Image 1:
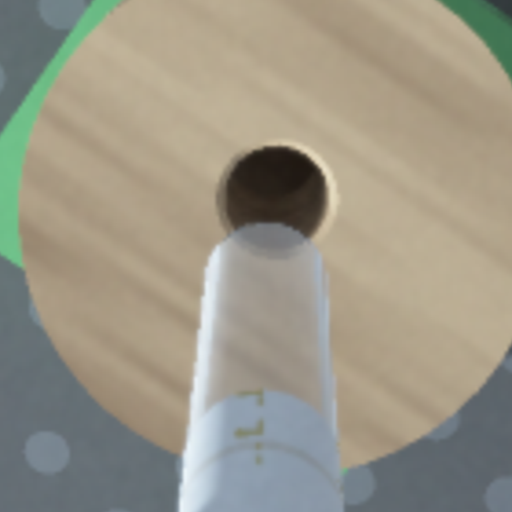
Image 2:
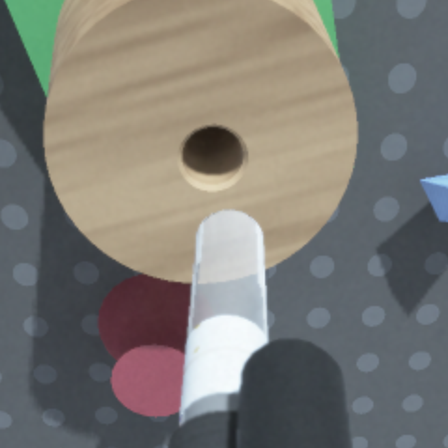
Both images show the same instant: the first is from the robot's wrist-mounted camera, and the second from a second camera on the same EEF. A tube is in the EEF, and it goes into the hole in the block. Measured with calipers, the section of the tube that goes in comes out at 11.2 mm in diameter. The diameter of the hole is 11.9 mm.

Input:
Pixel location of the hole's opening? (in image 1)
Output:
[276, 199]
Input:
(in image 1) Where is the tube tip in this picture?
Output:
[266, 275]
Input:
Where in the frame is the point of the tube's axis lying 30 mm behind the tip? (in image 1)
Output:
[263, 445]
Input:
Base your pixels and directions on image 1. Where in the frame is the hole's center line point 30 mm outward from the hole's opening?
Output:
[282, 270]
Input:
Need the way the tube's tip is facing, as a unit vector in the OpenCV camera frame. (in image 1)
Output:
[0.02, -0.18, 0.98]
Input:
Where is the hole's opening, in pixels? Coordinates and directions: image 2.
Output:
[213, 159]
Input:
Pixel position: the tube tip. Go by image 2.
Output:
[229, 239]
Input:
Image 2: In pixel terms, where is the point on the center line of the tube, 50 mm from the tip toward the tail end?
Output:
[225, 436]
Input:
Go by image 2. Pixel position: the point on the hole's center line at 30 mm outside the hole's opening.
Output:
[227, 250]
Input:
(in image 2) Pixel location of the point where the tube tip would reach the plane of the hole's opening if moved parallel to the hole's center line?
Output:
[215, 151]
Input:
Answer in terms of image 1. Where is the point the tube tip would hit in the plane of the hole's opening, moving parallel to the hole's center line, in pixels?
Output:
[263, 205]
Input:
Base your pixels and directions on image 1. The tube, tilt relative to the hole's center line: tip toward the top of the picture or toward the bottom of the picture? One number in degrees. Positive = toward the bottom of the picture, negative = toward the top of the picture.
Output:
-9
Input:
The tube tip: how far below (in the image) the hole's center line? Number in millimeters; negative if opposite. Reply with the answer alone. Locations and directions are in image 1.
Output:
1
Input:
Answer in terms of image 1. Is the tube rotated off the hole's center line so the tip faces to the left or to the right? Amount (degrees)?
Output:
right, 1°
